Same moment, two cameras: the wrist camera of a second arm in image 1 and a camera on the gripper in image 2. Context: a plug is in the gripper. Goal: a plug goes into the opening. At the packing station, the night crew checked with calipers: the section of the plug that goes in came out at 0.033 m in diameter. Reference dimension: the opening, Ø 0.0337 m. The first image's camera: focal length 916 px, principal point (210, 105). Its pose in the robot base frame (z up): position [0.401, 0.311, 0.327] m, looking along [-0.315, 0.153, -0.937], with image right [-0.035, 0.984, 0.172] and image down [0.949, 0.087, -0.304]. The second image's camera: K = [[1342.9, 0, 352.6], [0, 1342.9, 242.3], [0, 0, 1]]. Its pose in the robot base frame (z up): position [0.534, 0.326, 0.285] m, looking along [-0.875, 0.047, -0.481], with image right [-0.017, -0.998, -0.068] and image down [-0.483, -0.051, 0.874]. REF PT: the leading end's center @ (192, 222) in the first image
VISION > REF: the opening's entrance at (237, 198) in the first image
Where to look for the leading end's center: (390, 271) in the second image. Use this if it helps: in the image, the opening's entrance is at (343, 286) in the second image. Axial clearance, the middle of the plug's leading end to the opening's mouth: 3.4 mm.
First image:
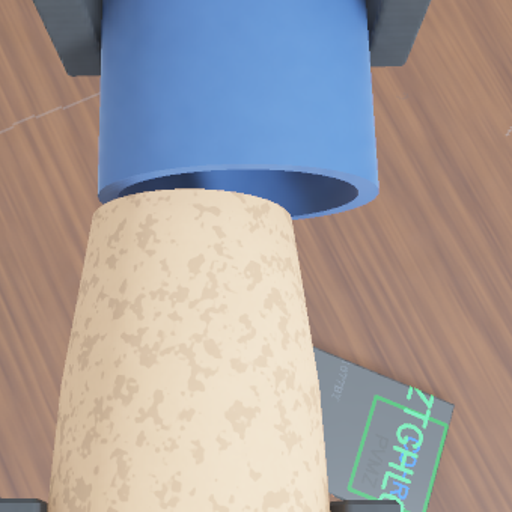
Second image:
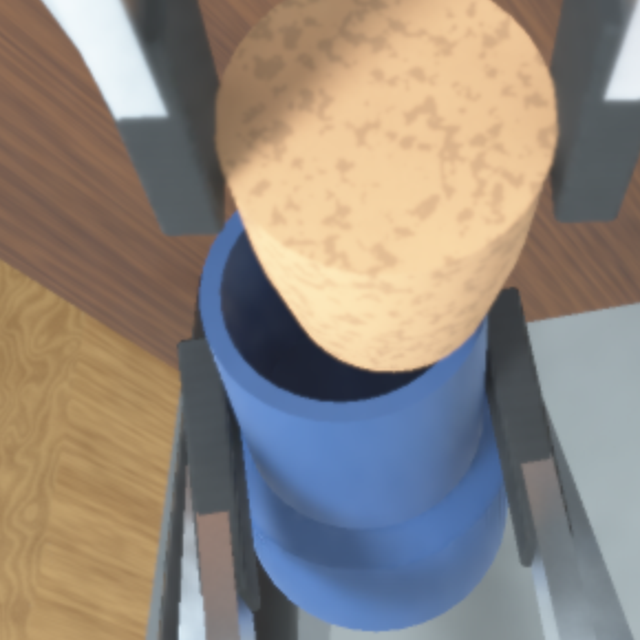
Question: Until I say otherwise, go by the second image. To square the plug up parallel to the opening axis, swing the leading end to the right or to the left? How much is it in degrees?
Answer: 0.9° right
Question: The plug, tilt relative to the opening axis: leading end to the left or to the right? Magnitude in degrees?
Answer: 0.9° left
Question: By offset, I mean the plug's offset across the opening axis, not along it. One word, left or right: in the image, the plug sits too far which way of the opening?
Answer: right
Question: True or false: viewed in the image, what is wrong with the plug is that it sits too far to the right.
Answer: True
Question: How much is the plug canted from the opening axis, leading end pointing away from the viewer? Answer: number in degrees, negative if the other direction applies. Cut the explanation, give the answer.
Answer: +6.9
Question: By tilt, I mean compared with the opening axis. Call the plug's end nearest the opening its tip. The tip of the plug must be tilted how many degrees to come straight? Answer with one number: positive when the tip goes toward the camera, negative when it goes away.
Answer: +6.9°
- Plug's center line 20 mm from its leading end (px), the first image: (190, 370)
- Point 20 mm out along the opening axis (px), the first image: (241, 344)
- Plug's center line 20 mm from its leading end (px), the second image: (388, 210)
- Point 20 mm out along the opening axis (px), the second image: (332, 211)
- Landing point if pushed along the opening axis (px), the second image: (391, 283)
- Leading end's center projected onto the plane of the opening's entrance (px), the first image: (192, 197)
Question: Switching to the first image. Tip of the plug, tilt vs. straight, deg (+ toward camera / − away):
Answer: -6.9°
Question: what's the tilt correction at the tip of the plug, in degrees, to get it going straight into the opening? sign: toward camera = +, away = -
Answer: +6.9°
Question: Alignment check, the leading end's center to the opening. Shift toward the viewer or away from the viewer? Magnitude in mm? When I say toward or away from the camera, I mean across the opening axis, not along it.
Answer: 0.5 mm away
